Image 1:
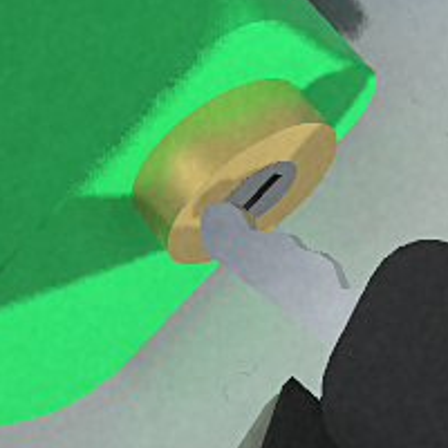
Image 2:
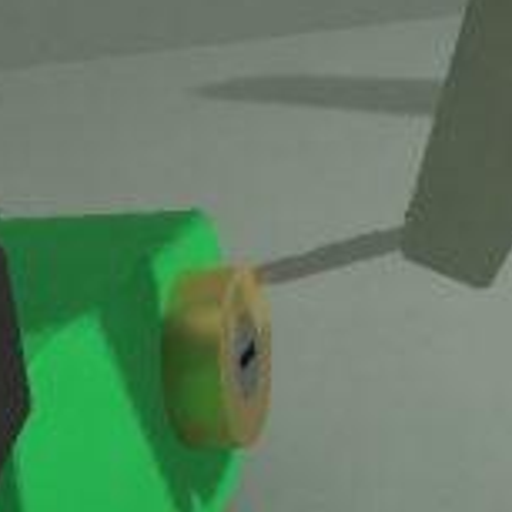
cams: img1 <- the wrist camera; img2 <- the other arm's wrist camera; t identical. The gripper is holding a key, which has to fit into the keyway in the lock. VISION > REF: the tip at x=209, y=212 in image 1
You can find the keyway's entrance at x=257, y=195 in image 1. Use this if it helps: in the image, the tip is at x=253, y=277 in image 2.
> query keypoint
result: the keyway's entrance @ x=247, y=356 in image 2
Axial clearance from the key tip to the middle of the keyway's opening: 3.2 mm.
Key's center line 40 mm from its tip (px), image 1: x=442, y=376
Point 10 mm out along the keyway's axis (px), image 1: x=296, y=243
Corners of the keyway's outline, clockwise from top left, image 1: x=273, y=173, x=282, y=174, x=241, y=216, x=232, y=216
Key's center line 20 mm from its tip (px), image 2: x=370, y=244
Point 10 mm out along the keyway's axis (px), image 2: x=305, y=354
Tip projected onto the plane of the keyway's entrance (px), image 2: x=234, y=278
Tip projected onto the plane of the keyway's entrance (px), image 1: x=196, y=196

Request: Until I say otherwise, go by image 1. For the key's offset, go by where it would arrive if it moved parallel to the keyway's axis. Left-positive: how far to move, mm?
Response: -7 mm

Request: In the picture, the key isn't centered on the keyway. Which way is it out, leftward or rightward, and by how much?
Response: Leftward, 7 mm

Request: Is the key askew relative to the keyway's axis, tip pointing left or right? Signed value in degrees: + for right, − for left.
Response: -14

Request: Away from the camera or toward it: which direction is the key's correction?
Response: Away from the camera.

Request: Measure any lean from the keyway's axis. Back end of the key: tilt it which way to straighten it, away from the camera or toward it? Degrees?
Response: Away from the camera, 15°

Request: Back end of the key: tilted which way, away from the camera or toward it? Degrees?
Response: Toward the camera, 15°

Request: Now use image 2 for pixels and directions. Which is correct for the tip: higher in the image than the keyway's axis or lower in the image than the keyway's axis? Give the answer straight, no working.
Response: Higher

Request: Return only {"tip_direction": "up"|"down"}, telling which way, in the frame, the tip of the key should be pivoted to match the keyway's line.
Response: {"tip_direction": "up"}

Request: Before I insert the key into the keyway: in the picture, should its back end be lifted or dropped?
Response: Dropped
